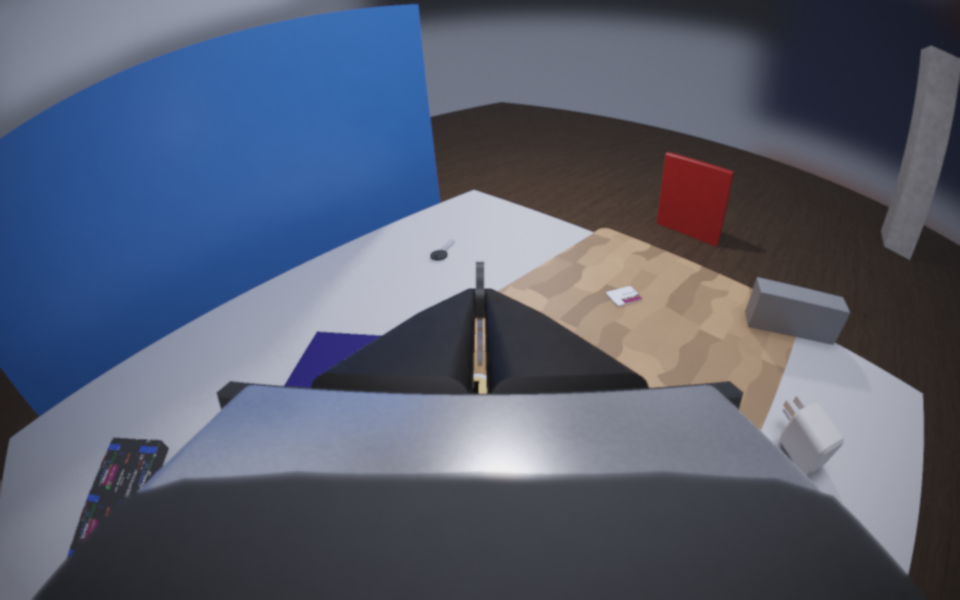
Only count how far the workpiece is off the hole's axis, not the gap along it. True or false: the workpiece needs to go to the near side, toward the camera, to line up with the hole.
False
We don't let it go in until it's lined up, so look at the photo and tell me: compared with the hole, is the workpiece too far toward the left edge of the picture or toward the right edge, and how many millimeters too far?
Toward the right edge, 1.7 mm
